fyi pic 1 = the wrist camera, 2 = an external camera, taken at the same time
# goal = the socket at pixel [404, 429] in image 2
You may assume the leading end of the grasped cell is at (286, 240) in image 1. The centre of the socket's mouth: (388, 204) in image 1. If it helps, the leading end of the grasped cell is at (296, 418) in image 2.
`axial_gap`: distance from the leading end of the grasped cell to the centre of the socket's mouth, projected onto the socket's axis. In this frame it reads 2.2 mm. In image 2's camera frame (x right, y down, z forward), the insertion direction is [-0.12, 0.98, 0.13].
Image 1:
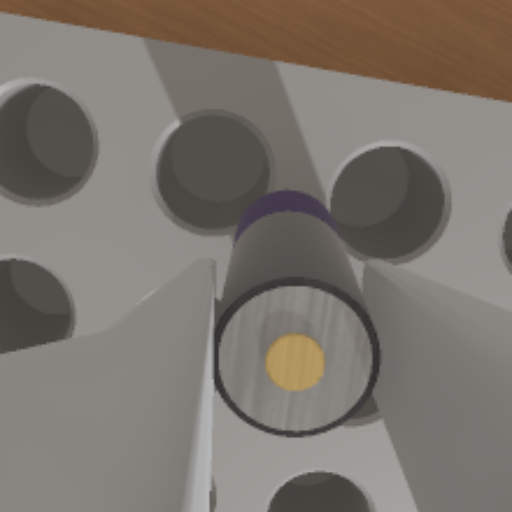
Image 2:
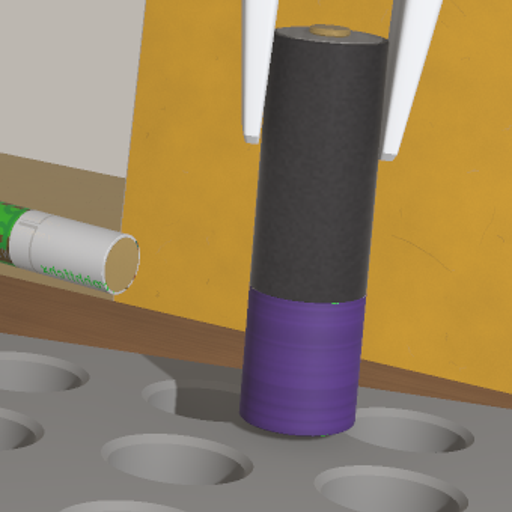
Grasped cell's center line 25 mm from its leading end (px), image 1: (288, 270)
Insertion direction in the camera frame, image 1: [0.01, -0.23, 0.97]
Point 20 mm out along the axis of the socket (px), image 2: (418, 324)
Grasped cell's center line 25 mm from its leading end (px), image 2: (308, 283)
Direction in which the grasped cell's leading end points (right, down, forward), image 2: [-0.08, 0.99, 0.15]
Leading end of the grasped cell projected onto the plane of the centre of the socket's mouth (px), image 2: (295, 430)
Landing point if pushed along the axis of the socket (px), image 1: (286, 238)
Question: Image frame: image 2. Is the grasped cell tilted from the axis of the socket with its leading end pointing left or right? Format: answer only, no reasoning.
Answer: Right
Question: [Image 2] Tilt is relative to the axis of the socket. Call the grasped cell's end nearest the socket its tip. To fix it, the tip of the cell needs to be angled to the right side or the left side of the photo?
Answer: It needs to be angled to the left side.
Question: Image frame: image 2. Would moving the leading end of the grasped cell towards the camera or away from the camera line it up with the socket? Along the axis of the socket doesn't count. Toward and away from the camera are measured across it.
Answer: Away
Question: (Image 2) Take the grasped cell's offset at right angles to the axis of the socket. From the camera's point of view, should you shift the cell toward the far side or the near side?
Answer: The far side
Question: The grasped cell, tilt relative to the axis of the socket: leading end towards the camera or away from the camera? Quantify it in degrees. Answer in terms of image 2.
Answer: 1° away
